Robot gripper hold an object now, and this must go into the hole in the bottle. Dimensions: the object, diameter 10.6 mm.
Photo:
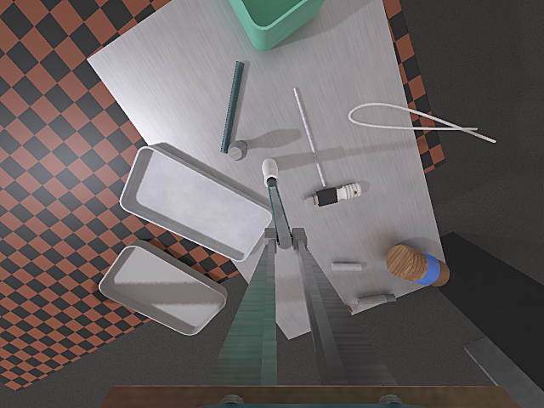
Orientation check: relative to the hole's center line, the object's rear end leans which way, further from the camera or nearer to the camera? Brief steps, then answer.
If it were straight, the object would be seen about 16° from end-on
It's seen about 19° from end-on
Its rear end leans 19 - 16 = 3° further from the camera, so its tip points nearer to the camera
Answer: further
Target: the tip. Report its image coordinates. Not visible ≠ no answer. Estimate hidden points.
[271, 183]
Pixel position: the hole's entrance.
[271, 181]
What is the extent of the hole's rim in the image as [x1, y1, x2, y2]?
[266, 176, 276, 186]
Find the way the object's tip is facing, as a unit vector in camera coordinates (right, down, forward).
[-0.08, -0.40, 0.91]
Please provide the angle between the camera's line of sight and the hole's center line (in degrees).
16°
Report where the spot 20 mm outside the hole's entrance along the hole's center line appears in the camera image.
[272, 186]
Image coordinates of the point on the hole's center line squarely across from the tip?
[271, 182]
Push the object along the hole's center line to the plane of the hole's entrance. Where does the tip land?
[271, 183]
